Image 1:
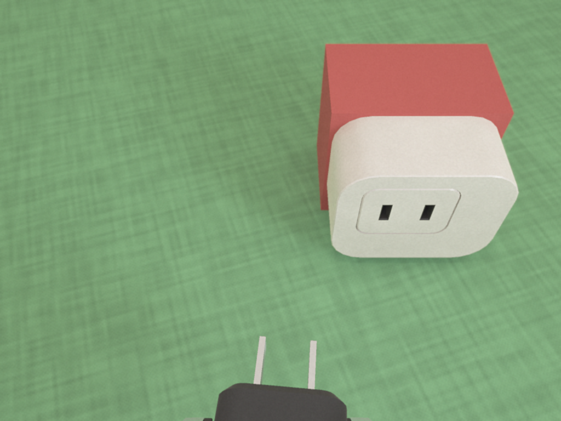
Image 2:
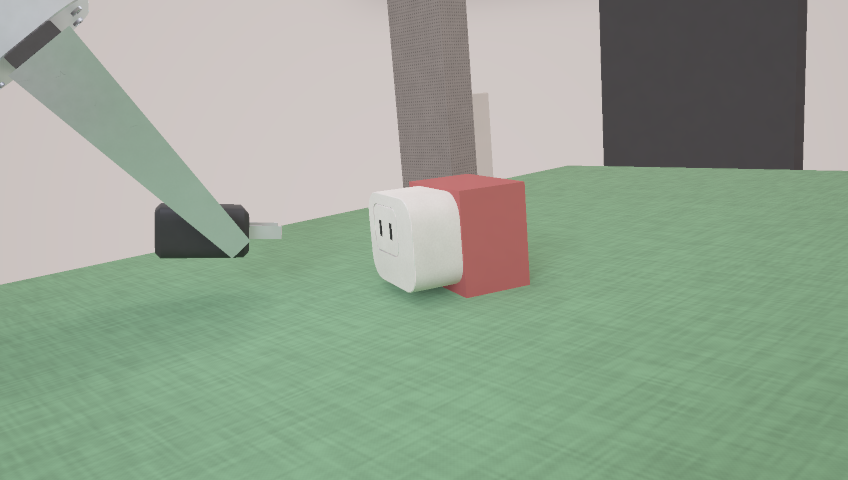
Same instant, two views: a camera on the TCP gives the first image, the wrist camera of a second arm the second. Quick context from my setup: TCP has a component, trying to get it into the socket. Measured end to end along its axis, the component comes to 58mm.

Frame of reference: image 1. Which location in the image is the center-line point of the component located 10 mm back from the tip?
(284, 380)
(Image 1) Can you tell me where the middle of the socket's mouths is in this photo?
(406, 212)
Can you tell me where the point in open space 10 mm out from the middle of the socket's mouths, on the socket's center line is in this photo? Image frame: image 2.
(365, 233)
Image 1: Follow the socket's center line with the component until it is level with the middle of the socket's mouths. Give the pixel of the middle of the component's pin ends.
(286, 210)
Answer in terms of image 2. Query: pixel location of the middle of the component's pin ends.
(279, 230)
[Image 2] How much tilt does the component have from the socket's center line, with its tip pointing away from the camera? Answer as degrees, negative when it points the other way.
-4
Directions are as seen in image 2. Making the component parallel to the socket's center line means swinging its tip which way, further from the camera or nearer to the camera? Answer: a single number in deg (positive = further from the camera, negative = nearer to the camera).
4
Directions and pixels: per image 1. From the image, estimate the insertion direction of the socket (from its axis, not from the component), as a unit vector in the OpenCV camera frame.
[0.00, -0.81, 0.59]
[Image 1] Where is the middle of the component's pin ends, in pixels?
(287, 343)
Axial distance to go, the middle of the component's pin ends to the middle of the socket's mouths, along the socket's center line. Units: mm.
42.0 mm
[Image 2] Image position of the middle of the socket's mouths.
(385, 229)
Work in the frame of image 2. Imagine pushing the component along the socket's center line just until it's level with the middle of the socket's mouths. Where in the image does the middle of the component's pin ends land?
(359, 218)
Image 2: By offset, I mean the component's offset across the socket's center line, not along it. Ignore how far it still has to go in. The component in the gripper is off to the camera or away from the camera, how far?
Away from the camera, 35.7 mm.
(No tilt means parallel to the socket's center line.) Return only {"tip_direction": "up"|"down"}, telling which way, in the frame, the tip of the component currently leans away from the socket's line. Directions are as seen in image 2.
{"tip_direction": "down"}
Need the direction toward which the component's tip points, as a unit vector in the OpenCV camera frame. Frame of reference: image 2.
[0.94, 0.00, 0.34]
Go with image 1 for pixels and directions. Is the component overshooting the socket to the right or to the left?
left
